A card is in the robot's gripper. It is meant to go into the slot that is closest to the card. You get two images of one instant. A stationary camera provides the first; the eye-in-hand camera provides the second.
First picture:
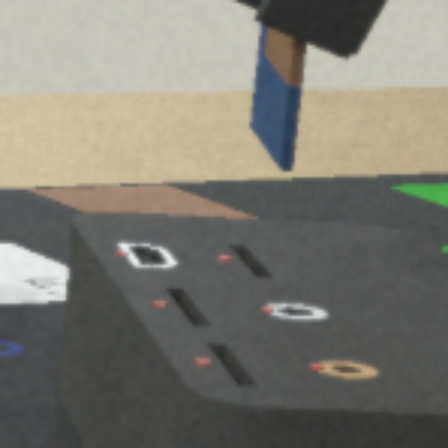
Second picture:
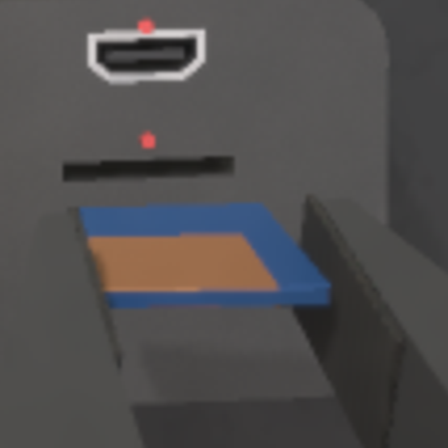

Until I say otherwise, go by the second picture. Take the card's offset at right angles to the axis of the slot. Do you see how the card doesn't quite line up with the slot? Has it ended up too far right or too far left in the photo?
It's ended up too far left.

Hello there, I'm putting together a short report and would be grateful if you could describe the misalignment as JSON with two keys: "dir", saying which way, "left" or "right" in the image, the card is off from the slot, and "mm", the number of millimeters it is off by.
{"dir": "left", "mm": 1.8}

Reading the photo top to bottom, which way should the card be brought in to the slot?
Toward the top

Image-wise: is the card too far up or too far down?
Too far down

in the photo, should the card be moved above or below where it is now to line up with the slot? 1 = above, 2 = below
1

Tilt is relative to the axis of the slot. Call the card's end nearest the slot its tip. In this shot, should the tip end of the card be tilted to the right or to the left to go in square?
It should be tilted to the left.
